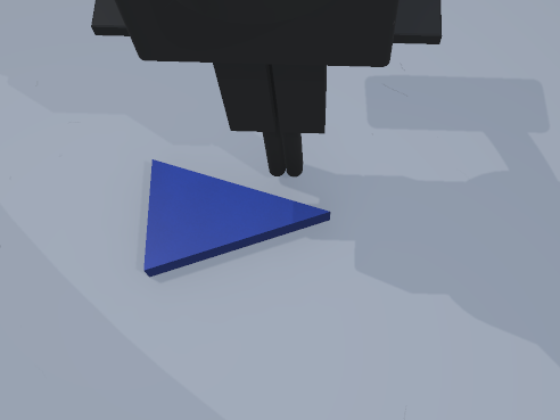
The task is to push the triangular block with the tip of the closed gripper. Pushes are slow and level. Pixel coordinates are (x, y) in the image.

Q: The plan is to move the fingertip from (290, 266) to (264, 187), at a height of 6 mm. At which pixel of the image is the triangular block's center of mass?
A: (210, 217)

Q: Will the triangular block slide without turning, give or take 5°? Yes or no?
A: No
